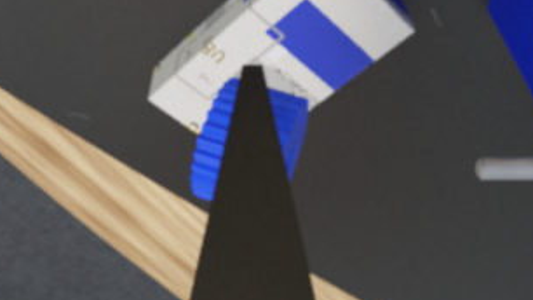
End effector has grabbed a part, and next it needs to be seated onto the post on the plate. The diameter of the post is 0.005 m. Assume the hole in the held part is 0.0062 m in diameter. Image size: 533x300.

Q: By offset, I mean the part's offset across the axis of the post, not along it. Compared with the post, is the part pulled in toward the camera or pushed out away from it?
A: Pulled in
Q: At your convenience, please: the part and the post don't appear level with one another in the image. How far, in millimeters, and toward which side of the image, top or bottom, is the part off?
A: Toward the top, 1.9 mm
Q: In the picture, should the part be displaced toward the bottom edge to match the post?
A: Yes
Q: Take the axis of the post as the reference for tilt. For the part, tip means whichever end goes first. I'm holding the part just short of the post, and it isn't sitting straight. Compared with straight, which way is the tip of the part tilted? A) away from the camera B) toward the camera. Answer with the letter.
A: B
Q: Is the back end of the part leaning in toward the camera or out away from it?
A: away
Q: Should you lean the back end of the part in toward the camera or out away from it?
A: toward
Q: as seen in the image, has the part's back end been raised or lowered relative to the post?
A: it's been raised.
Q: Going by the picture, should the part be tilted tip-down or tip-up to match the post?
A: tip-up
